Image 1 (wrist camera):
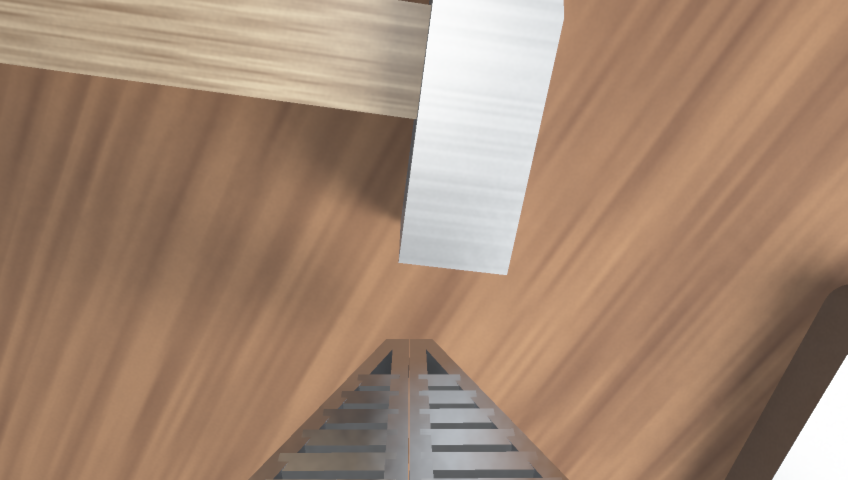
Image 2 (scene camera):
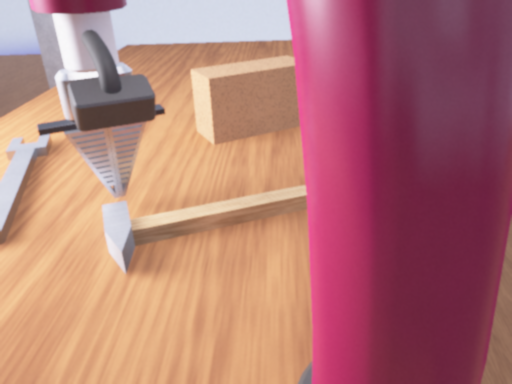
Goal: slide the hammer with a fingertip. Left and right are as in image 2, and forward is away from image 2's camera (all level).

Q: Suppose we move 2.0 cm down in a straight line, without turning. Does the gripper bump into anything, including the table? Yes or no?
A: Yes
